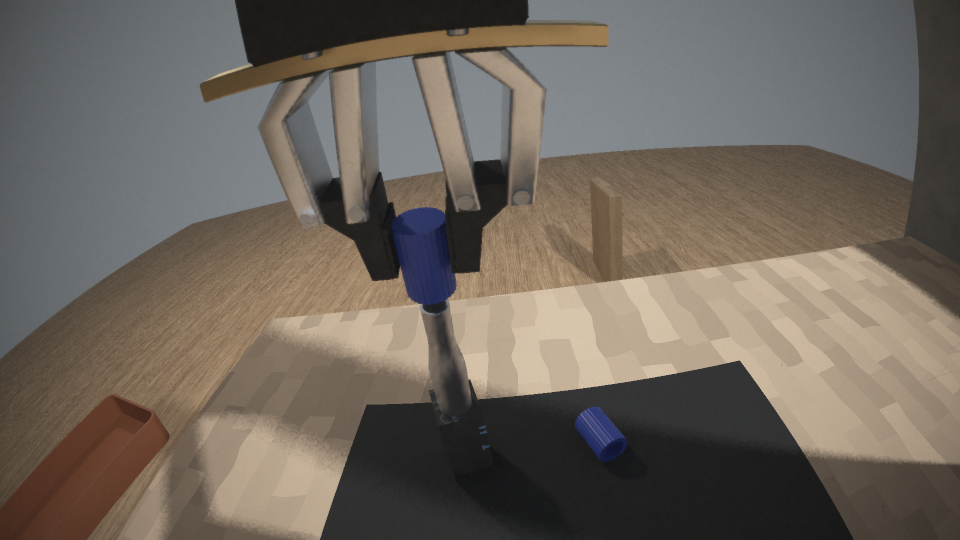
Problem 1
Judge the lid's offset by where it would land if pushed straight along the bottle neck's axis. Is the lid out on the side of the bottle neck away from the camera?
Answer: Yes

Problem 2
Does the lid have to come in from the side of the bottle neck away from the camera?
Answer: Yes

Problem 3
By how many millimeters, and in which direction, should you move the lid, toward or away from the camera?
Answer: 1.3 mm toward the camera

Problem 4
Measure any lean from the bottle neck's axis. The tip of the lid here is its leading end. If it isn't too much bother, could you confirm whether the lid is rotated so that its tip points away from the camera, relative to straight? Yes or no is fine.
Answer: No

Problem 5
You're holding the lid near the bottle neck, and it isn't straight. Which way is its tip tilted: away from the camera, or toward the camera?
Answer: toward
